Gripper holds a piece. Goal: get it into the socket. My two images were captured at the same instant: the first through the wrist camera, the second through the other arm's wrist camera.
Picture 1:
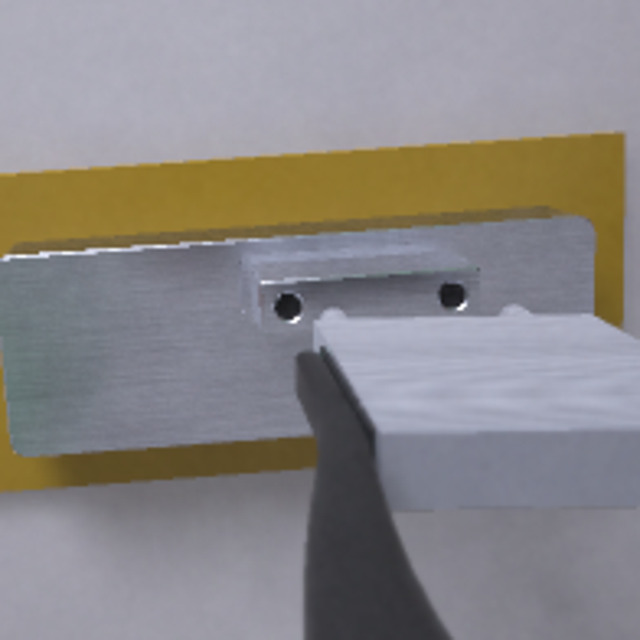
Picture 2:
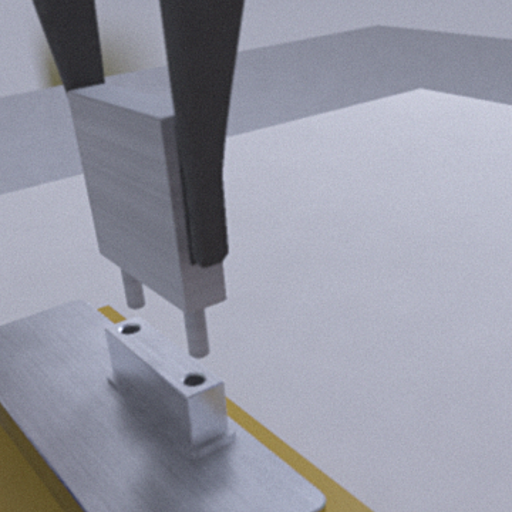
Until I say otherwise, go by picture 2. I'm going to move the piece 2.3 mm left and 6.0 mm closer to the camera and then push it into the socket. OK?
Not yet. That move goes the wrong way. Turn the piece 2° counterclockwise, as seen from its back end. Shift the piece 2.3 mm left and 6.0 mm farther from the camera. Then guide it straight in.
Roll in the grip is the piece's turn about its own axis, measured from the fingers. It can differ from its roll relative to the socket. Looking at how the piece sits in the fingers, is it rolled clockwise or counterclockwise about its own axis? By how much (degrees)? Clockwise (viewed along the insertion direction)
0°
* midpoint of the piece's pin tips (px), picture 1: [422, 318]
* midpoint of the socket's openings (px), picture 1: [371, 301]
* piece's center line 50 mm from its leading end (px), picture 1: [560, 450]
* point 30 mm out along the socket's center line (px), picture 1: [427, 354]
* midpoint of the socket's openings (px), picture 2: [160, 352]
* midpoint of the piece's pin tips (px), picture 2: [166, 328]
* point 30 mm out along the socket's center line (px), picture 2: [145, 246]
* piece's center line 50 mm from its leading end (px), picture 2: [133, 120]
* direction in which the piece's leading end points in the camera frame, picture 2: [0.10, 0.83, 0.54]
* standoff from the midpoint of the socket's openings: 10.3 mm
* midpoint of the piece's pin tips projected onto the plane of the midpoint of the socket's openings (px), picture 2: [170, 363]
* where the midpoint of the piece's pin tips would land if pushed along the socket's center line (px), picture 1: [403, 302]
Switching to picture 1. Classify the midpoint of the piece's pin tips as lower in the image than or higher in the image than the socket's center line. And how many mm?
lower, 0.2 mm
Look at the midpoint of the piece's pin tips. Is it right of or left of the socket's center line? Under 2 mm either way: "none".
right
